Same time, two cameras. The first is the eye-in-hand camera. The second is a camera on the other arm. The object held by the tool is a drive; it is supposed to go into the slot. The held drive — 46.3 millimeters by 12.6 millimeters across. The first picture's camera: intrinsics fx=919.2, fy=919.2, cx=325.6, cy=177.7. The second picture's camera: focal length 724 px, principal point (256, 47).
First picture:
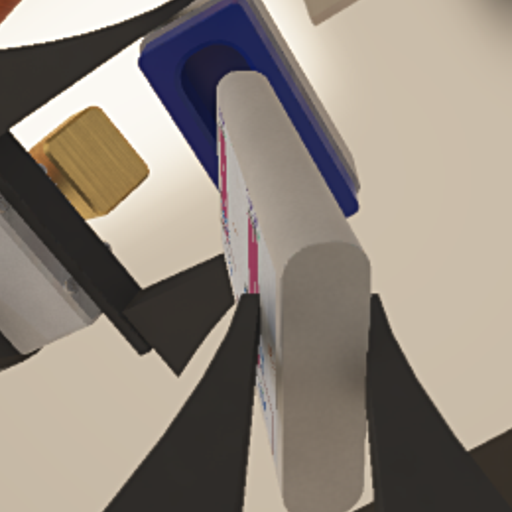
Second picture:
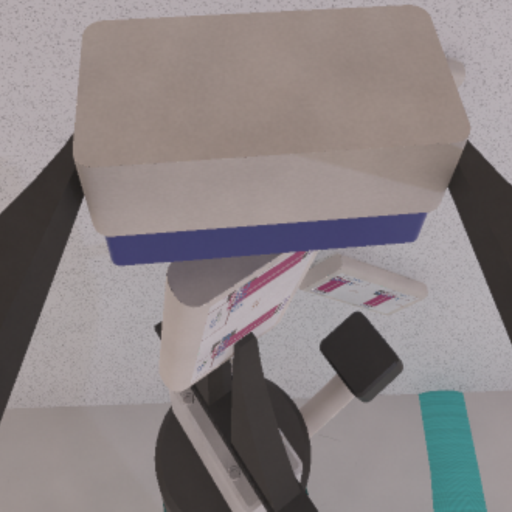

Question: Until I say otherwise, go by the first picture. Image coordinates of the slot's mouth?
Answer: (251, 138)

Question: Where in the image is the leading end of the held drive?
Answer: (245, 166)

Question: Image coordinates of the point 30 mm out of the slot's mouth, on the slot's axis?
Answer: (248, 178)

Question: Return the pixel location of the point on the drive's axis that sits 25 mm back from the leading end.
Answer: (259, 206)

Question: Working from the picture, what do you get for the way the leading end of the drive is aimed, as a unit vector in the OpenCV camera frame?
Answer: [-0.20, -0.35, 0.91]

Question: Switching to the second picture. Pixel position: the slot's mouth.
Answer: (260, 191)

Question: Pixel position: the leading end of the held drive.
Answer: (257, 238)

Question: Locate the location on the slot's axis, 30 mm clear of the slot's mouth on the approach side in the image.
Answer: (257, 254)

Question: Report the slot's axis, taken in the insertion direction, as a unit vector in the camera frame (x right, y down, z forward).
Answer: [0.03, -0.67, -0.74]

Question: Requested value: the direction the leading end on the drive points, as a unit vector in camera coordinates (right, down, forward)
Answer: [0.13, -0.58, -0.80]

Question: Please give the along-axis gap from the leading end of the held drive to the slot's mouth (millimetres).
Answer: 18 mm

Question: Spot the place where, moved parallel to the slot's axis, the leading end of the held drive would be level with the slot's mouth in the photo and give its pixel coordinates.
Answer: (259, 197)

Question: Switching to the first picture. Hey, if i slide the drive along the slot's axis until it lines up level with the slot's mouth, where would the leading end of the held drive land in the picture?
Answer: (247, 142)

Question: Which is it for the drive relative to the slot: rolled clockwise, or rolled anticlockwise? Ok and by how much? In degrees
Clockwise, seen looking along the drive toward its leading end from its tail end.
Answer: Clockwise, 29.7 degrees

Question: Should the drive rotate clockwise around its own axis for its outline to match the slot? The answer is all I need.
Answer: No

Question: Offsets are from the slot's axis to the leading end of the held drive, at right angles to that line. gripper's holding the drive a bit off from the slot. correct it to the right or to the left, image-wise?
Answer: to the right

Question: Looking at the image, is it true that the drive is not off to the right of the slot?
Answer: Yes

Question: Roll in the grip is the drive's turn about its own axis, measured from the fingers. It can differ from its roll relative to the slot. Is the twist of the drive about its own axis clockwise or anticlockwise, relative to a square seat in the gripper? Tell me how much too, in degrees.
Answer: Clockwise, 0.2 degrees

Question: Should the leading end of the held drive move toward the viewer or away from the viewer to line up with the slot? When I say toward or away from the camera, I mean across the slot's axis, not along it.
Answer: Toward

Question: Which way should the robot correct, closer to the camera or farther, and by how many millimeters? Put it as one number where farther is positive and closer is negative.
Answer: -1 mm

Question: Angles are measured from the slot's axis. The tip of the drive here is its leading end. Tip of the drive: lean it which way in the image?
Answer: Right

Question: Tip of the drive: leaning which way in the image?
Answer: Left
